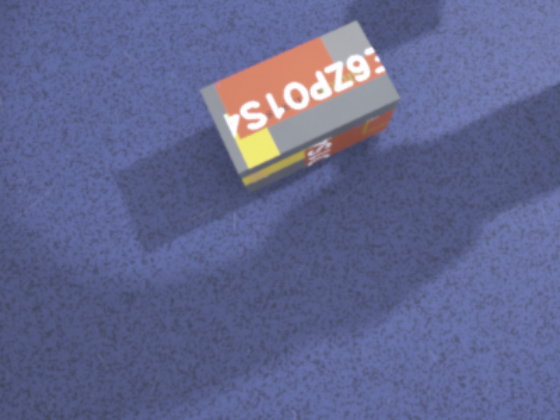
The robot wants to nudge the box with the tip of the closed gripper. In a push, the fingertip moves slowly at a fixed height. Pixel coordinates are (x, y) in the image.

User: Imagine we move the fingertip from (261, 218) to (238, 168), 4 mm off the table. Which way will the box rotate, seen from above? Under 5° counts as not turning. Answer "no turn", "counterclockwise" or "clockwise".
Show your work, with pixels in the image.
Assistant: In the image, it goes mostly up.
The center of mass is at (300, 111). Projected to the push's height, it's at (301, 123).
The push's line passes left of the center of mass.
Pushing up, left of the center of mass, turns it clockwise.
Answer: clockwise
